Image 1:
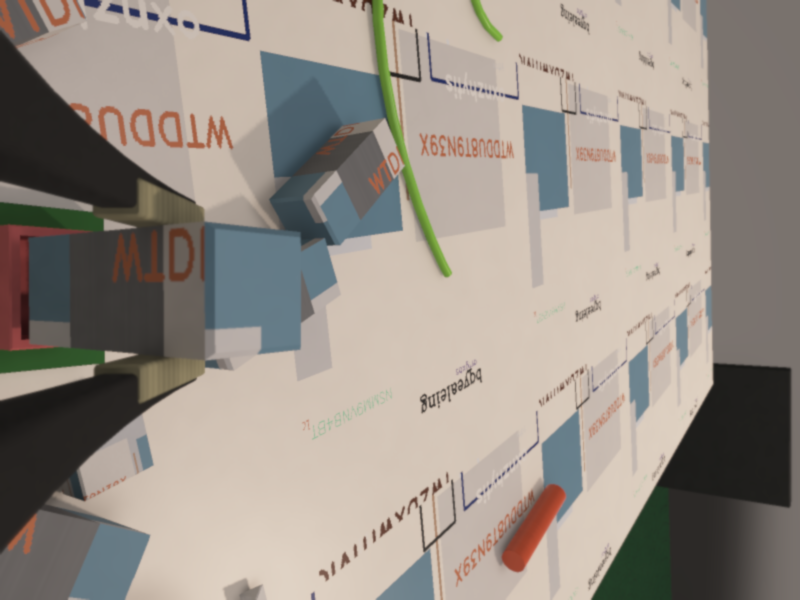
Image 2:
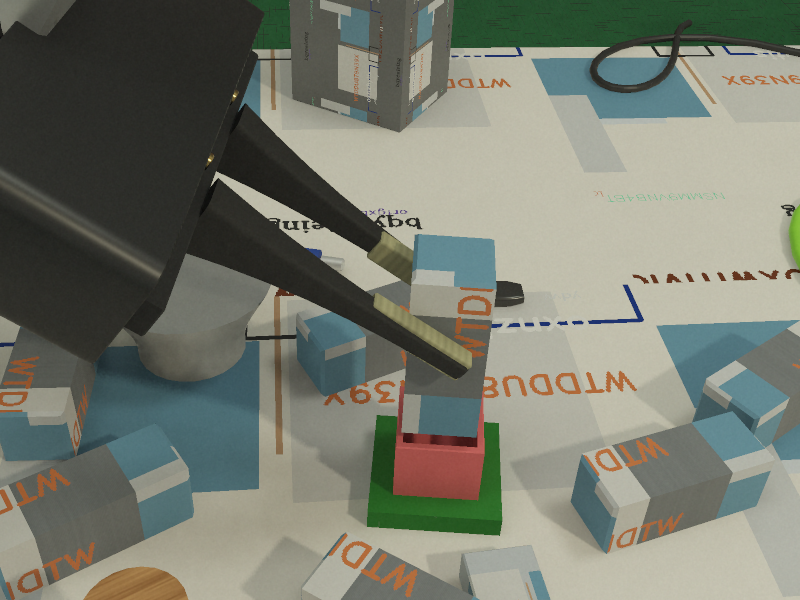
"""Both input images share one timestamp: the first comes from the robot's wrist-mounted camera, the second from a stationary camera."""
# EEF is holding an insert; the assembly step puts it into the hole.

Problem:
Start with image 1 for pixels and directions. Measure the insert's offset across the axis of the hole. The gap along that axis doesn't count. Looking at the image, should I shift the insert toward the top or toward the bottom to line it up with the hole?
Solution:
Shift it toward the top of the image.

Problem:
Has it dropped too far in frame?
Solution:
Yes

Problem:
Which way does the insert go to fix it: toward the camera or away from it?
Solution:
Away from the camera, 0.7 mm.

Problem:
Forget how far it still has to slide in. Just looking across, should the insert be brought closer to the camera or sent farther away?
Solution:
farther away

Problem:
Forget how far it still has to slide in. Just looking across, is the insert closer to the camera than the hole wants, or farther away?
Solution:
closer
